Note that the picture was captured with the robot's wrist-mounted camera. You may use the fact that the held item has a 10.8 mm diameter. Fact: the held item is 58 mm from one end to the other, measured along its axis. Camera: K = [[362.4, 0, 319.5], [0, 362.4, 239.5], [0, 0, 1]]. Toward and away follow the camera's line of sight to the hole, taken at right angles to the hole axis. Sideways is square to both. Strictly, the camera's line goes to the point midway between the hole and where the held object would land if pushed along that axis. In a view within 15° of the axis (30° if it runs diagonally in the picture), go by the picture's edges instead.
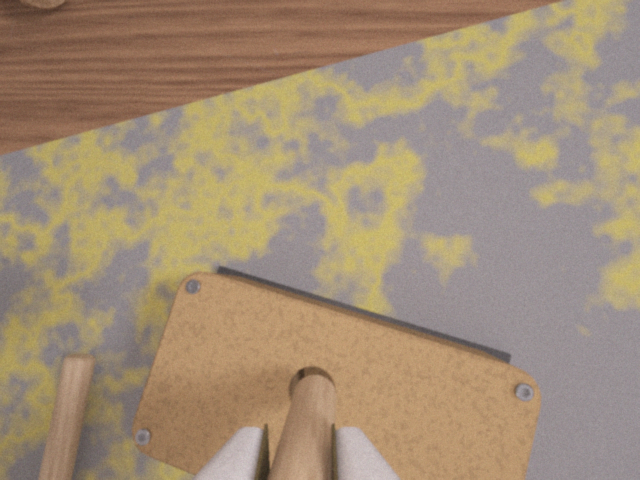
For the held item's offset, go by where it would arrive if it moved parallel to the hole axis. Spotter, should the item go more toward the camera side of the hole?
No
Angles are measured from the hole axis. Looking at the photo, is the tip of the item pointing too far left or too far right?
It's pointing too far left.
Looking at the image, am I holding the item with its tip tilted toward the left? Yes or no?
Yes
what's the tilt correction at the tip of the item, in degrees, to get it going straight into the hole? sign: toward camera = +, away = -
-8°
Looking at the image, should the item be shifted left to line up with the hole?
Yes
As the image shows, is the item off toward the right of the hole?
Yes
